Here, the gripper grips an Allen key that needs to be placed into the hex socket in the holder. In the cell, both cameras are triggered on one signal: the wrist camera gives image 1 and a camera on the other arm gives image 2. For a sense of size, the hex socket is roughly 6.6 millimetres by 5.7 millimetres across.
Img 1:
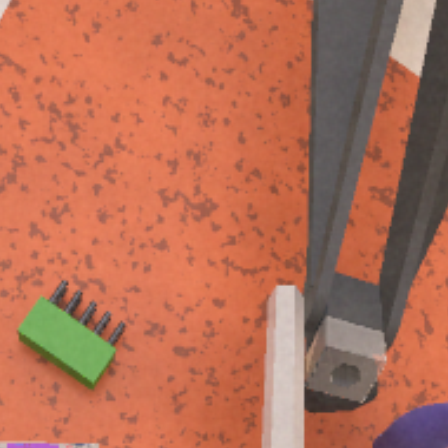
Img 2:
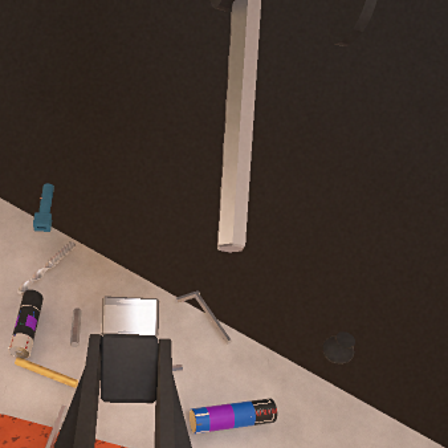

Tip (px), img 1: x=286, y=297
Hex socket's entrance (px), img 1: x=345, y=375
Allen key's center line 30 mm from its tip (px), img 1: x=283, y=421
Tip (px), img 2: x=230, y=249
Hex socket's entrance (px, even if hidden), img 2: x=130, y=301
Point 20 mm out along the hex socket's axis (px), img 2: x=132, y=217
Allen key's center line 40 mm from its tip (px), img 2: x=244, y=37
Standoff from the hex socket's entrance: 8 mm
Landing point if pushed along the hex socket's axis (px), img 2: x=229, y=288
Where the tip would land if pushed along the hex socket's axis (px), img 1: x=286, y=268
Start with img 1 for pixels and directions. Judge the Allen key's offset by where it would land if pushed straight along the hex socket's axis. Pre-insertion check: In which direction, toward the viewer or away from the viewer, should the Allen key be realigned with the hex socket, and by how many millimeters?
Away from the viewer, 25 mm
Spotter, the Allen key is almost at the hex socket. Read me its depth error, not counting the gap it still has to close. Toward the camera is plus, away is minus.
+25 mm
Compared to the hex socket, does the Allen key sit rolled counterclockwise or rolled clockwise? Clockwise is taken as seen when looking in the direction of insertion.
Counterclockwise
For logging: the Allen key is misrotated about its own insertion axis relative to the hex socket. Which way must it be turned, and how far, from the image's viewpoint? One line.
clockwise 21 degrees
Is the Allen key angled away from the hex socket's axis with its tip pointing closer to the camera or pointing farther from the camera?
Farther
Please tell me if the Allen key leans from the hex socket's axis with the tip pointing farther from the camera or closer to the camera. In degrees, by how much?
Farther, 3 degrees
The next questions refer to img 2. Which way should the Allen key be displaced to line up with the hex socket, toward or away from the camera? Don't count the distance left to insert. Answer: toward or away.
away
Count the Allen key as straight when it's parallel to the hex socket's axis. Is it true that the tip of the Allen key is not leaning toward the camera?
Yes
